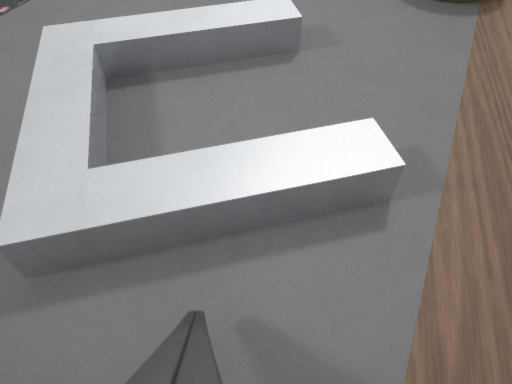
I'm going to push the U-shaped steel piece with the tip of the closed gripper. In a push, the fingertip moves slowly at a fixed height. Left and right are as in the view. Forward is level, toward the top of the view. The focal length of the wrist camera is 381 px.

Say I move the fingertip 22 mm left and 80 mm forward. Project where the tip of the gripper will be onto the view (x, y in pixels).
[167, 146]

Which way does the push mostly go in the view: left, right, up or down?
up

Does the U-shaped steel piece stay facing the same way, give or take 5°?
Yes

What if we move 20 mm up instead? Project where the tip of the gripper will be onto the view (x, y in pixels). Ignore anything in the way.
[188, 288]

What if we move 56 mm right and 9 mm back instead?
[372, 341]

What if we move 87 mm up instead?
[123, 93]
